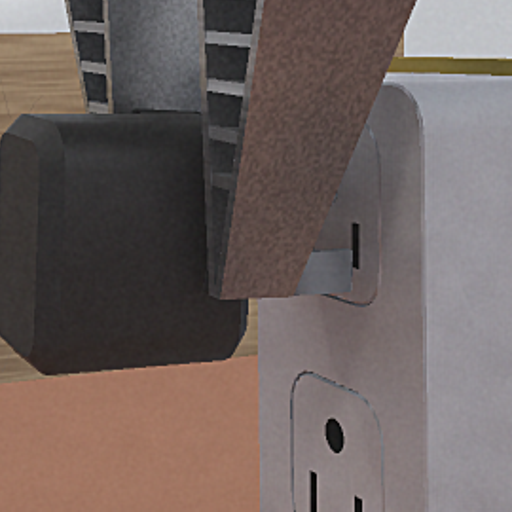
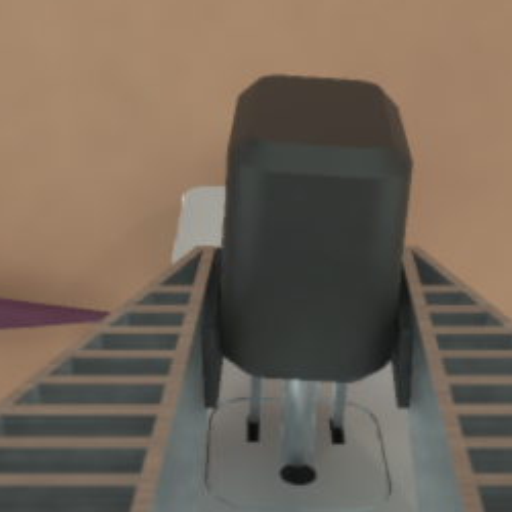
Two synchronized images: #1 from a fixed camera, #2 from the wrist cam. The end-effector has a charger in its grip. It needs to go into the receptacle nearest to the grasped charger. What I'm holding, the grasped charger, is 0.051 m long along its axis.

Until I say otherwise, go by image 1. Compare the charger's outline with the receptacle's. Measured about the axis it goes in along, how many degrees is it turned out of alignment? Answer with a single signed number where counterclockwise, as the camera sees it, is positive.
-2.5 degrees
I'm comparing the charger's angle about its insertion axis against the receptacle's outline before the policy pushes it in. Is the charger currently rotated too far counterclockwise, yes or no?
No.
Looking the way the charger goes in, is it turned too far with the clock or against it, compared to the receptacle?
With it
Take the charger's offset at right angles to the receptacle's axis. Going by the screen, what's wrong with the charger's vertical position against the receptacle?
It's low
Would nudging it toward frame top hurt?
No
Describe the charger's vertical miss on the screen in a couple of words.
Too far down
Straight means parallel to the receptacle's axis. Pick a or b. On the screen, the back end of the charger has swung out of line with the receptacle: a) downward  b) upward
b
